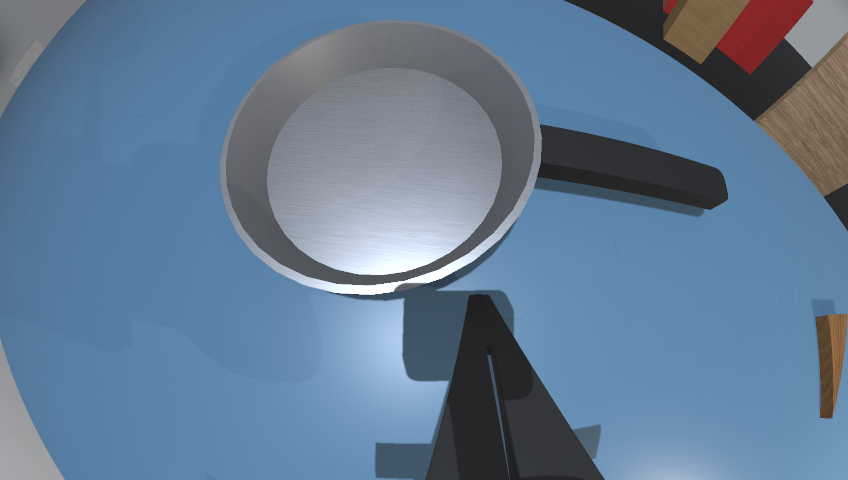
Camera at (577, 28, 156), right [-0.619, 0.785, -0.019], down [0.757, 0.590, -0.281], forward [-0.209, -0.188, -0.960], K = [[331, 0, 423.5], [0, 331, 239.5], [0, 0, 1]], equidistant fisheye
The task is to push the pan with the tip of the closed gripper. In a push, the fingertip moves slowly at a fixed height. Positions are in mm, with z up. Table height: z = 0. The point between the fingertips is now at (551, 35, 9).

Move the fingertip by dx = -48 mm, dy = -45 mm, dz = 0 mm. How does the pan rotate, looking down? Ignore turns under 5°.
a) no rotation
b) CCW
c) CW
b

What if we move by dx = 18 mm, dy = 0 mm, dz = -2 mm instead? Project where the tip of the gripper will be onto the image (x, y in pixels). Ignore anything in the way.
(454, 329)

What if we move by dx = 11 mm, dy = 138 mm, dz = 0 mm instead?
(660, 457)
